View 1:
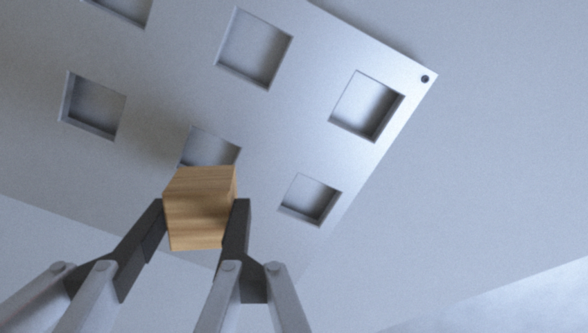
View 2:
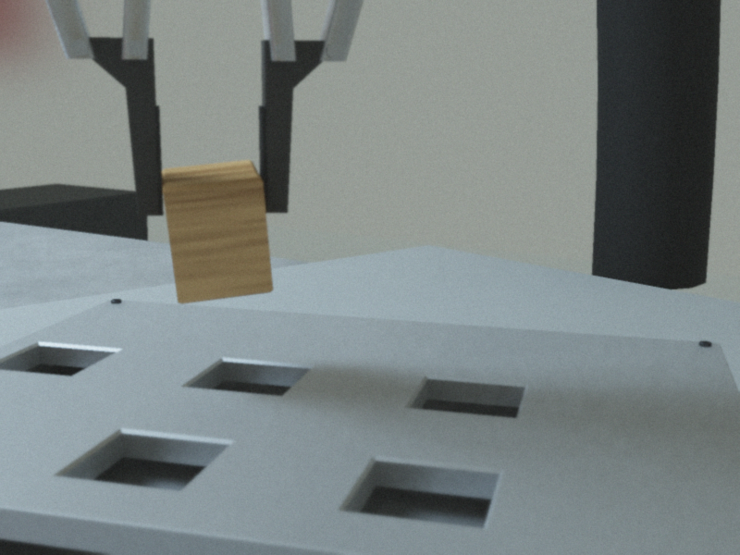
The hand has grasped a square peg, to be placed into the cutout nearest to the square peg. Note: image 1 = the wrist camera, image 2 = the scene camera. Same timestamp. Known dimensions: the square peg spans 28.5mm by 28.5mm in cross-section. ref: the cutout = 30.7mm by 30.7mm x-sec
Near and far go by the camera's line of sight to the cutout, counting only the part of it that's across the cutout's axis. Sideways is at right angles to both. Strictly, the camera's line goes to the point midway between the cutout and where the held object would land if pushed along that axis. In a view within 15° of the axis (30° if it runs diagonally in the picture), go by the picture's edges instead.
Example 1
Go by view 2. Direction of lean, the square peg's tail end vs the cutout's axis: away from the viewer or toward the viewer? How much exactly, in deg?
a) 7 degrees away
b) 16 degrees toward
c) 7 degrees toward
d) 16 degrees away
c
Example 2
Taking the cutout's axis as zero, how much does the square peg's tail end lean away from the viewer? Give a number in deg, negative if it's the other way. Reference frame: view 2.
-7
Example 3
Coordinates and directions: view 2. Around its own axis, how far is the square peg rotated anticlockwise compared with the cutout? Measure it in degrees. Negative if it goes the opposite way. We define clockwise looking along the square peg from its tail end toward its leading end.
26
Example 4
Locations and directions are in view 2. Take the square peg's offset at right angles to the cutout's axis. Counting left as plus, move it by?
-8.0 mm
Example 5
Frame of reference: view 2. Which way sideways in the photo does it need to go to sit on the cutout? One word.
right
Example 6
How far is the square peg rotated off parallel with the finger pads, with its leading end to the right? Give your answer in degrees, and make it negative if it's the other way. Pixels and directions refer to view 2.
5
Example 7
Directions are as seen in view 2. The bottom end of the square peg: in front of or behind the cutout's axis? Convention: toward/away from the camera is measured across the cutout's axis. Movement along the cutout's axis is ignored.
Behind
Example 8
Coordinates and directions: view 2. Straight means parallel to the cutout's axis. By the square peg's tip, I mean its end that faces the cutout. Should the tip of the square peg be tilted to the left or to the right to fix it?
The tip should be tilted to the left.
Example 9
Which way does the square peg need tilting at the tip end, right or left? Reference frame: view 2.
Left
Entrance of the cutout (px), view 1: [207, 158]
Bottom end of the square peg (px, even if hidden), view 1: [210, 190]
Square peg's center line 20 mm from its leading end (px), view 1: [204, 206]
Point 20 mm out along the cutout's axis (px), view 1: [199, 174]
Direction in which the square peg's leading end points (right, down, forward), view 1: [-0.09, -0.34, 0.94]
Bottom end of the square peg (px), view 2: [222, 284]
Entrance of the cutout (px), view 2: [250, 375]
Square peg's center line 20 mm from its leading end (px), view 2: [215, 222]
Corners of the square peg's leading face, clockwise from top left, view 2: [178, 276], [260, 266], [269, 292], [181, 304]
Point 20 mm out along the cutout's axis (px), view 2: [249, 313]
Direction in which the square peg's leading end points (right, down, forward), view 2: [0.06, 0.94, 0.33]
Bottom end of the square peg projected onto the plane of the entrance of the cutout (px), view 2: [224, 372]
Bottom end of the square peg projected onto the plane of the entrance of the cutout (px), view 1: [221, 166]
